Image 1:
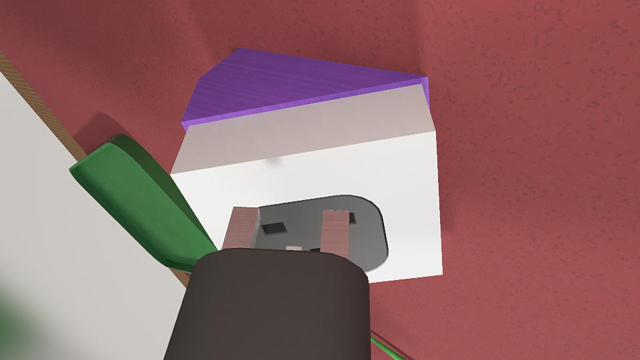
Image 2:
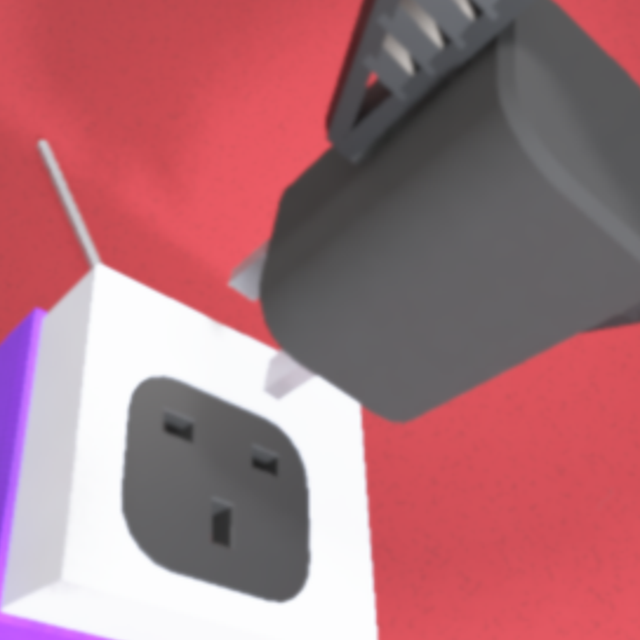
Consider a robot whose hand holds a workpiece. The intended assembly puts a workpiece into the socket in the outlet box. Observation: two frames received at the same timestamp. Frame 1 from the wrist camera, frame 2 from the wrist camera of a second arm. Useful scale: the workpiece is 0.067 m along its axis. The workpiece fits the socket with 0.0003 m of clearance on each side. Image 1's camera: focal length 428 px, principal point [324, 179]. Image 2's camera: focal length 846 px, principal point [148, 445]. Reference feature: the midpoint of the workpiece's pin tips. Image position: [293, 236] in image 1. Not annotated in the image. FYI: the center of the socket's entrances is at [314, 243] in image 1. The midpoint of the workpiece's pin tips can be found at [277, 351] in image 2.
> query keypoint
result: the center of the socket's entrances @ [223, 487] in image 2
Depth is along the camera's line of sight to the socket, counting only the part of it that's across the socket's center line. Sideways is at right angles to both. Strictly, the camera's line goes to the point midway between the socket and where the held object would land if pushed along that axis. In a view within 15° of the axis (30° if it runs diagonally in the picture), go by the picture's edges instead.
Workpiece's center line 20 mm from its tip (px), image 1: [284, 305]
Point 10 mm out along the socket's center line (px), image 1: [314, 268]
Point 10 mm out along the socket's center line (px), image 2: [258, 469]
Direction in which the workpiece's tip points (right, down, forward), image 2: [-0.53, 0.38, 0.76]
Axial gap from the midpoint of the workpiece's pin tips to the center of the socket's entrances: 15.6 mm
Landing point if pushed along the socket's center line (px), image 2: [225, 385]
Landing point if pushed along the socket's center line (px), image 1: [296, 194]
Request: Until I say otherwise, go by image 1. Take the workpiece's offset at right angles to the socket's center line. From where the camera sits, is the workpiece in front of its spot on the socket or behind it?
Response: in front
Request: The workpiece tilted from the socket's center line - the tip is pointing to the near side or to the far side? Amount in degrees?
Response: 1° to the near side
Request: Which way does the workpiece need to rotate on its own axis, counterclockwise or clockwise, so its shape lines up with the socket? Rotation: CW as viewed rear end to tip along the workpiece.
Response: Counterclockwise
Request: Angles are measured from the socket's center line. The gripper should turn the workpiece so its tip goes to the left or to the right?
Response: So the tip goes to the left.
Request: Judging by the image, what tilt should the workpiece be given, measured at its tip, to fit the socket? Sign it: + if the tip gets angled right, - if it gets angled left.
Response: -3°
